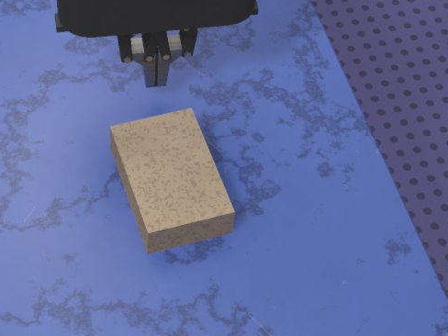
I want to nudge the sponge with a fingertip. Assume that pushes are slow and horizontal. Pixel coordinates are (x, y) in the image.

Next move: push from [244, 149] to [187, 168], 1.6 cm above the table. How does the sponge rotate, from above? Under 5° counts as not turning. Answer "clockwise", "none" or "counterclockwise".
none
